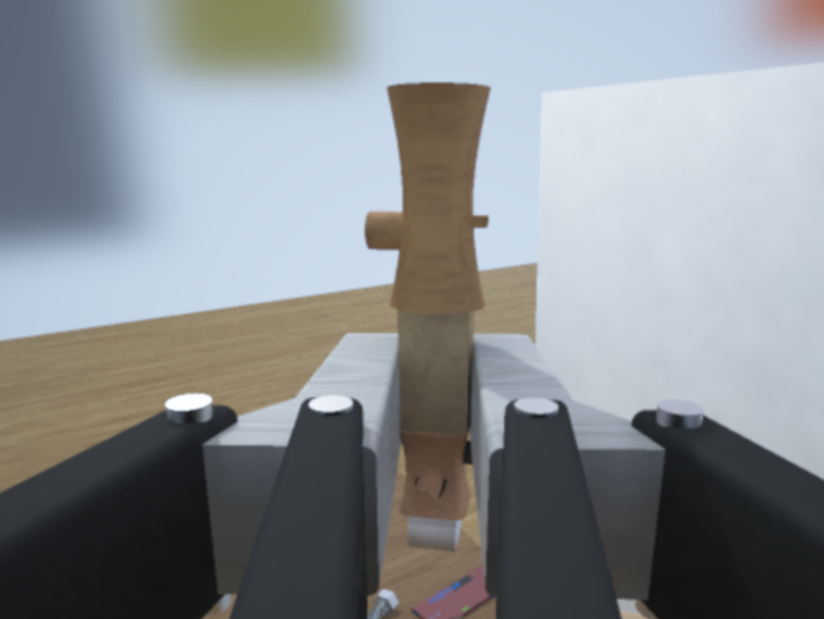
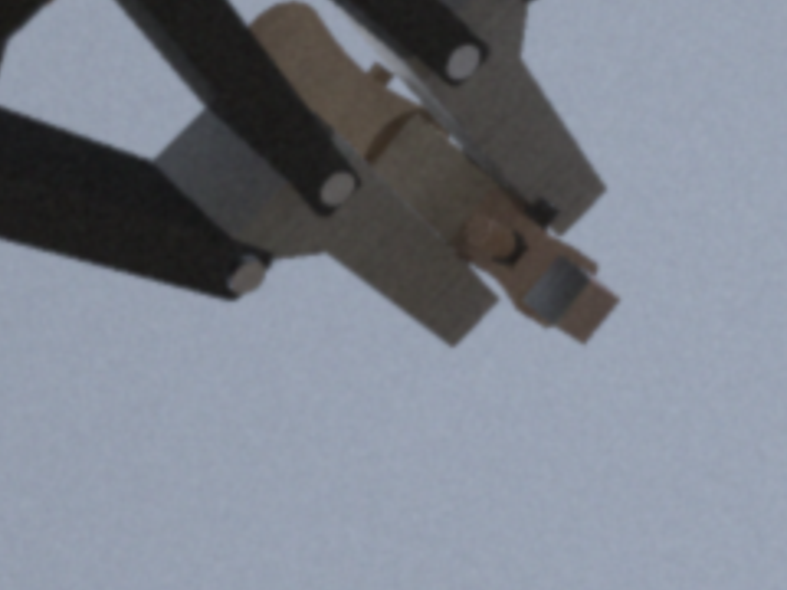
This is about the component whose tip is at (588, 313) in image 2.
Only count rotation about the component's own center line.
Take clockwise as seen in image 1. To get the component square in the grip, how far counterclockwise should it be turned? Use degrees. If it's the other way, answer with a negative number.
9
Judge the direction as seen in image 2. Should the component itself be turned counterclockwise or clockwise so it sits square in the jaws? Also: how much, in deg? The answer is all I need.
Clockwise, 9°
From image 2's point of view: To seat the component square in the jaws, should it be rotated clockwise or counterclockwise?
Clockwise
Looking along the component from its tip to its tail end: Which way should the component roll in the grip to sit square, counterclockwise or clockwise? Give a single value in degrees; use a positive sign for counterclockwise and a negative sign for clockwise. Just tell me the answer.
-9
